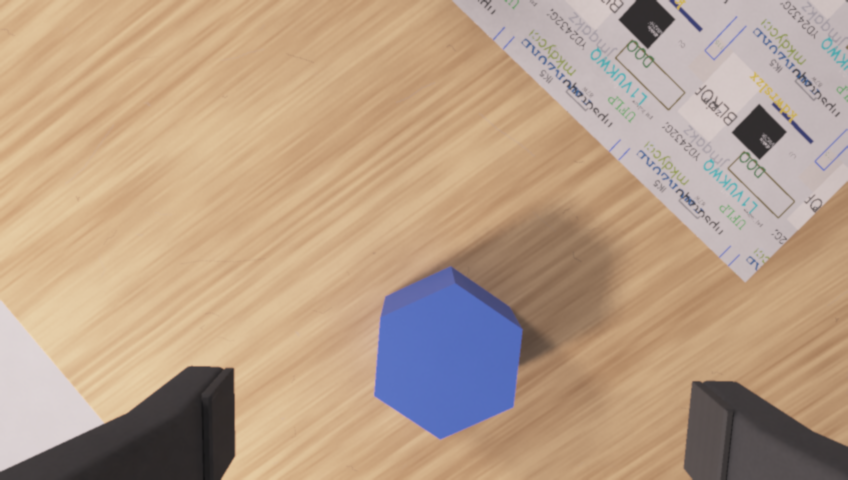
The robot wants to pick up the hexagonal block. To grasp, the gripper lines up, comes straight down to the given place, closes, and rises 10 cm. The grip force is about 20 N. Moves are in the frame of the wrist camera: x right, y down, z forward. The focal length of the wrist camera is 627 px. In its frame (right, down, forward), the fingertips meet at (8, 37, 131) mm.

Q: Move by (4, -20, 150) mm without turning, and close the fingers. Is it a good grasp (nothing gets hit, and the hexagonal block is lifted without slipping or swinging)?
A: No
